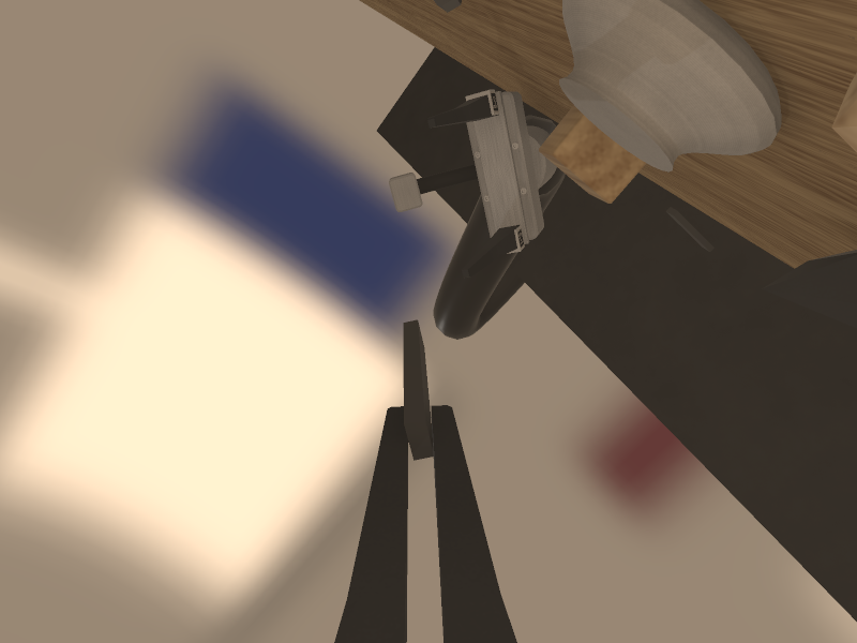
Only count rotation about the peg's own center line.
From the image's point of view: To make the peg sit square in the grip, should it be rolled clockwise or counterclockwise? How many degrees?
11° clockwise

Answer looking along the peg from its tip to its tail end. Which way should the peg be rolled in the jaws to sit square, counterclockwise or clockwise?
Counterclockwise

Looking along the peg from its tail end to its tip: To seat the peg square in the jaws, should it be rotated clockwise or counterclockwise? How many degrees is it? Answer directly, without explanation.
11° clockwise
